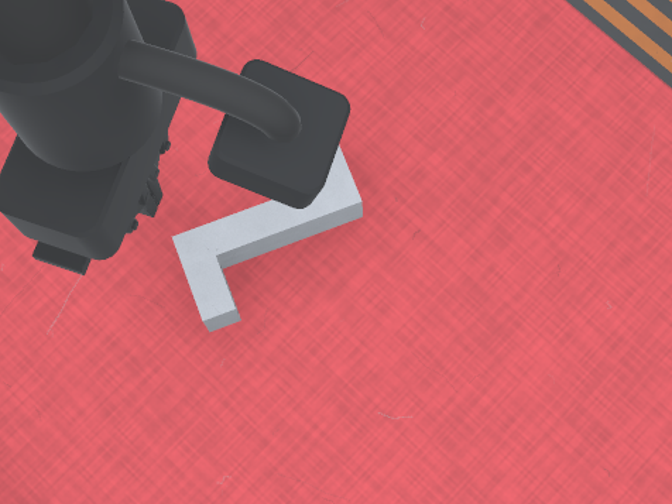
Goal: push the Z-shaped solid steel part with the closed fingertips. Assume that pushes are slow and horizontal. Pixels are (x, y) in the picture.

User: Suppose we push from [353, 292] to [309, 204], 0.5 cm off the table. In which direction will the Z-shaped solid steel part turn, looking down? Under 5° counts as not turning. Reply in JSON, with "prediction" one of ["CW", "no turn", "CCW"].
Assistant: {"prediction": "CCW"}
